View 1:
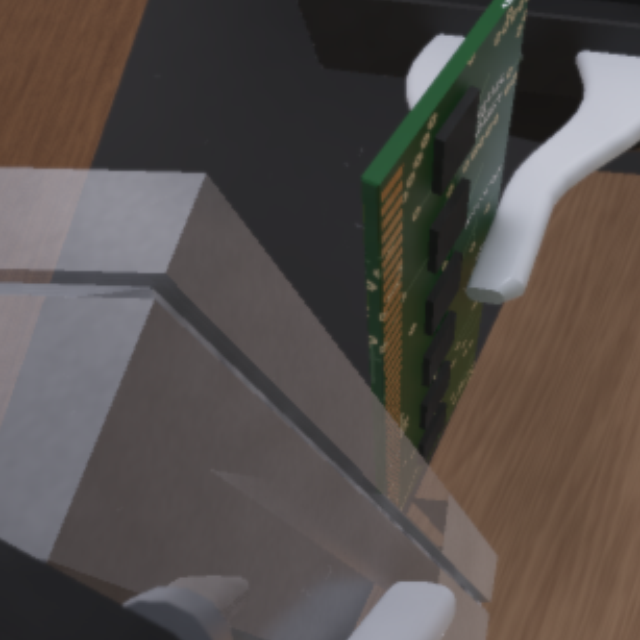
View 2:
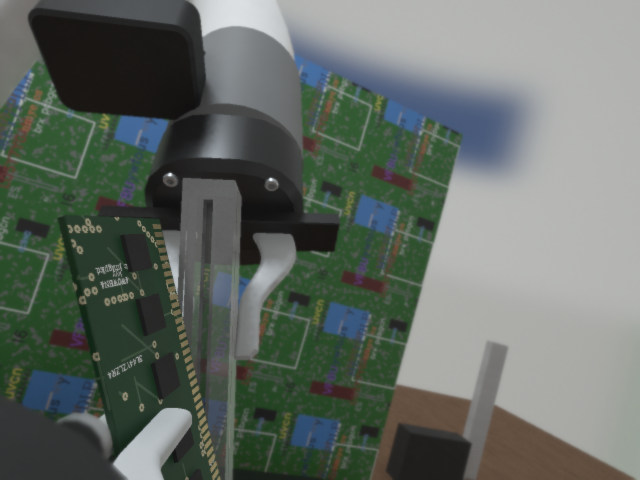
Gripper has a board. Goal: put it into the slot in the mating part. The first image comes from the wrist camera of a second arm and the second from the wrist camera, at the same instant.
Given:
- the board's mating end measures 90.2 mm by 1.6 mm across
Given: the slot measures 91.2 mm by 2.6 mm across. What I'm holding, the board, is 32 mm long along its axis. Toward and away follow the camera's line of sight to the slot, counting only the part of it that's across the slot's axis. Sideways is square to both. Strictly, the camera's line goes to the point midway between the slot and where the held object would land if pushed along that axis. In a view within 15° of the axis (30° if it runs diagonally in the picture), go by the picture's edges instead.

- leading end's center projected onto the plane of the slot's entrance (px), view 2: [201, 386]
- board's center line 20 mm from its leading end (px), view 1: [452, 290]
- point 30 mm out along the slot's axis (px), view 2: [175, 392]
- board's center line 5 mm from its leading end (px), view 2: [188, 399]
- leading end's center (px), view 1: [377, 419]
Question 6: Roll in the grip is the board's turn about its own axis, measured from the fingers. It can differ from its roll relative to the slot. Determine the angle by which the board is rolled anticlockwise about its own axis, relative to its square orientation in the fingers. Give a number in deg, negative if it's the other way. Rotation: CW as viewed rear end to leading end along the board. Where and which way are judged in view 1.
14
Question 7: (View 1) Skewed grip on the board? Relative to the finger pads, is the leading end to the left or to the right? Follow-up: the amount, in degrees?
left, 7°
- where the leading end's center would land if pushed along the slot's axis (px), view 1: [367, 464]
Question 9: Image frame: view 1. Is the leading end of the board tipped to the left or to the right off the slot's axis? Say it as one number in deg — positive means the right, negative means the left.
-16
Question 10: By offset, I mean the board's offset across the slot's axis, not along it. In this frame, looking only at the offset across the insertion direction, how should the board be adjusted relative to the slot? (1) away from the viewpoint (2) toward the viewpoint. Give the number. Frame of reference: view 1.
2
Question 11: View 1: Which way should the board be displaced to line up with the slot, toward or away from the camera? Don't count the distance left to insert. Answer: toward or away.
toward
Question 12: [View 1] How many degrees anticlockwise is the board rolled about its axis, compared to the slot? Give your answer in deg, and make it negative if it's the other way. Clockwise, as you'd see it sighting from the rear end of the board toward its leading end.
14
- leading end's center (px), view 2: [197, 391]
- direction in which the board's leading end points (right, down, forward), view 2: [0.10, -0.05, 0.99]
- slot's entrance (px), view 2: [201, 365]
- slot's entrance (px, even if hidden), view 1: [352, 448]
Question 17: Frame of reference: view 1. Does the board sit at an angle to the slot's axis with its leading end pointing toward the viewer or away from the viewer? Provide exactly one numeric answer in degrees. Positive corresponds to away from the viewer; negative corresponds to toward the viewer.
-3
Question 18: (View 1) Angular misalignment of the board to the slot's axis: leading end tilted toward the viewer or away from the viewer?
toward
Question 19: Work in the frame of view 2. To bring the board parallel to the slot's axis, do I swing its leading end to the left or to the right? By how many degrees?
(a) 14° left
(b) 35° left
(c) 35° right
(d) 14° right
a
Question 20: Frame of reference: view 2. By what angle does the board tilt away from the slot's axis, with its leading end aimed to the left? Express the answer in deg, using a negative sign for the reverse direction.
-14
